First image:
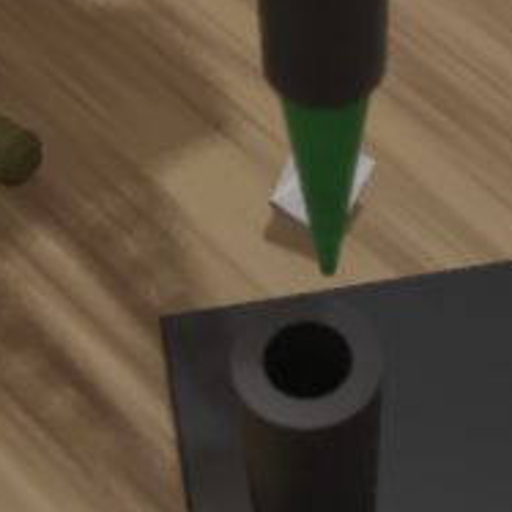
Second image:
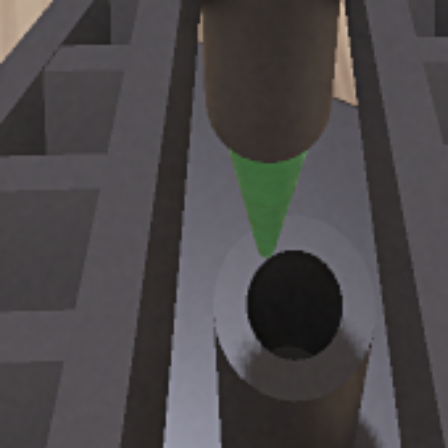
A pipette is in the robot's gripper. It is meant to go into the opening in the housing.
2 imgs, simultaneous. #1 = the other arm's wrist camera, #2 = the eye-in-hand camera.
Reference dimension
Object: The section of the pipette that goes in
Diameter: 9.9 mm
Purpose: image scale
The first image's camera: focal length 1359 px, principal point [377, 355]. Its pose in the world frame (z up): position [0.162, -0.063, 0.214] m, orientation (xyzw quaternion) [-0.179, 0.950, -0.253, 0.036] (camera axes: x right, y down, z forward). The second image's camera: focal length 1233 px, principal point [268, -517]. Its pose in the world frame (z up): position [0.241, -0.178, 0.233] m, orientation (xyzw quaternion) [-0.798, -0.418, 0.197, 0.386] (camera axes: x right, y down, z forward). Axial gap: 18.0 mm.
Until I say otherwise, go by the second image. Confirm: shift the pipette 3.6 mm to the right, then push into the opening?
Yes. It's already straight, so go ahead.
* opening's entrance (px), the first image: [307, 359]
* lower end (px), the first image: [328, 269]
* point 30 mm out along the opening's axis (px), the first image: [301, 226]
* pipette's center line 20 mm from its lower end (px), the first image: [326, 166]
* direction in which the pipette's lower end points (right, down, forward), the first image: [-0.02, 0.49, 0.87]
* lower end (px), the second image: [266, 248]
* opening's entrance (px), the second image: [294, 303]
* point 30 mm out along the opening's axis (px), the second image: [300, 201]
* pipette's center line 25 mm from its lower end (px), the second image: [267, 149]
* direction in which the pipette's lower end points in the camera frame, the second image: [-0.01, 0.78, 0.62]
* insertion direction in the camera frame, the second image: [-0.01, 0.78, 0.62]
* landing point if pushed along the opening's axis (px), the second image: [265, 305]
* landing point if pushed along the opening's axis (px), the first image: [329, 345]
